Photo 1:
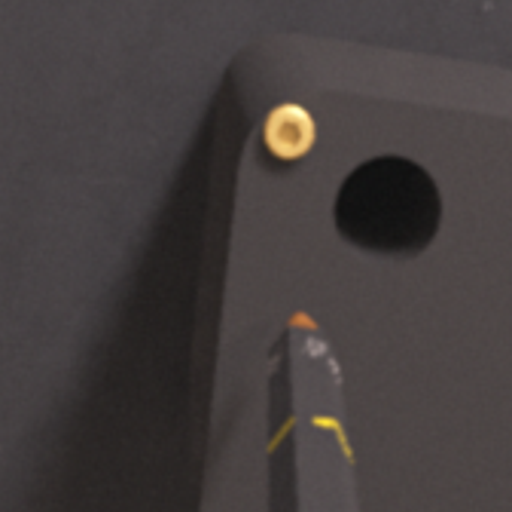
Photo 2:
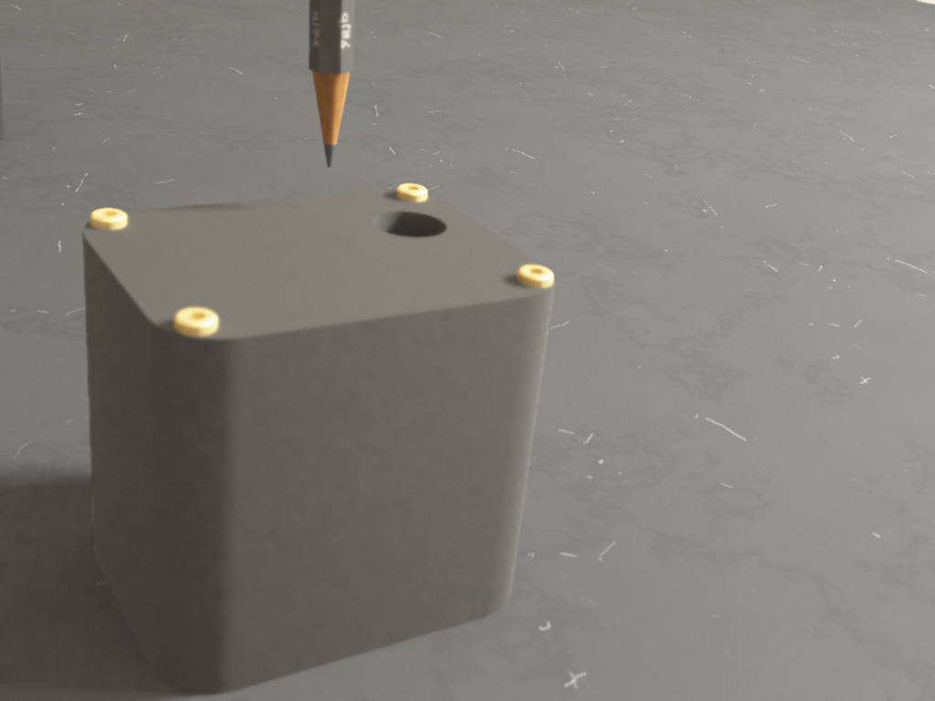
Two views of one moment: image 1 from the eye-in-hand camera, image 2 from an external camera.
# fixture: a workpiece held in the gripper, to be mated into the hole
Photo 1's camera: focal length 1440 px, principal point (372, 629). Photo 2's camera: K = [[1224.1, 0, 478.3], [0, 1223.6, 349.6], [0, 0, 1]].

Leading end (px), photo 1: (298, 312)
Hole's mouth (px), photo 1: (388, 211)
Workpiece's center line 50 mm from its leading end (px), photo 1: (310, 461)
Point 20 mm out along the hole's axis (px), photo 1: (412, 249)
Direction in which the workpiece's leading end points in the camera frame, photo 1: [-0.07, -0.47, 0.88]
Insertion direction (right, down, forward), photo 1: [-0.13, -0.47, 0.87]
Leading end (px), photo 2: (329, 166)
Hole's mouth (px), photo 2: (409, 224)
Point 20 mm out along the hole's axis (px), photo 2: (418, 119)
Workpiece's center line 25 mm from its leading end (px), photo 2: (331, 28)
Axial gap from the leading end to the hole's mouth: 8.6 mm
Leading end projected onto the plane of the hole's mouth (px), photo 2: (327, 210)
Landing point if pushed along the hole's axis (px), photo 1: (293, 294)

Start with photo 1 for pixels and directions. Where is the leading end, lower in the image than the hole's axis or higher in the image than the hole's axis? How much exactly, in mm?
Lower, 10.1 mm

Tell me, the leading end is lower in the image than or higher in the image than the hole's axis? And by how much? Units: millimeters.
Lower, 10.1 mm

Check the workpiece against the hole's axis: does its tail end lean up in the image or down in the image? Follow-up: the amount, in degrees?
0°

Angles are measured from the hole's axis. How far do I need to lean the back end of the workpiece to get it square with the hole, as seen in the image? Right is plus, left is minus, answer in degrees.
4°

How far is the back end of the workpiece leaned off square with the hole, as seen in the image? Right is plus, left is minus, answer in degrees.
-4°

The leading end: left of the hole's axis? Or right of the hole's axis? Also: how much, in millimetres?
Left, 12.4 mm

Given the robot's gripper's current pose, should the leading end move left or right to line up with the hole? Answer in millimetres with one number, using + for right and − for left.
12.4

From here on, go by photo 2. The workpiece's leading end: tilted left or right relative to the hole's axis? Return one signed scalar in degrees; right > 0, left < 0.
2

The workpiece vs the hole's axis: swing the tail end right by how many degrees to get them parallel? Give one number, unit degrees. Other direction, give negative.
2
